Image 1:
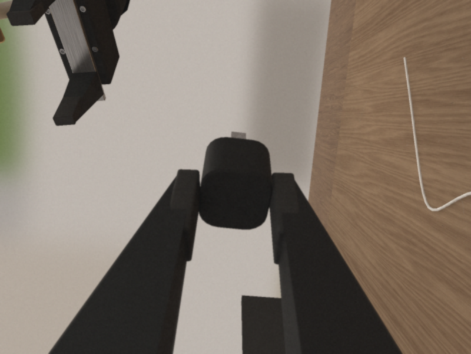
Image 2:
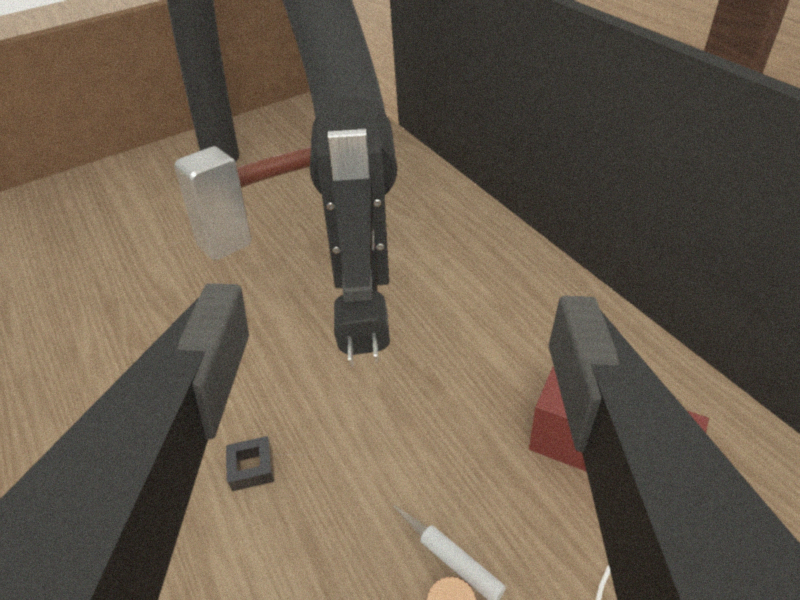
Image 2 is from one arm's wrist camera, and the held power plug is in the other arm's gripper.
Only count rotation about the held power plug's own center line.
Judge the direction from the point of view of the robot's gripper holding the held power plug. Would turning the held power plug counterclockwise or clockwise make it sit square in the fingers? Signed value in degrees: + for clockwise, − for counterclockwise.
-5
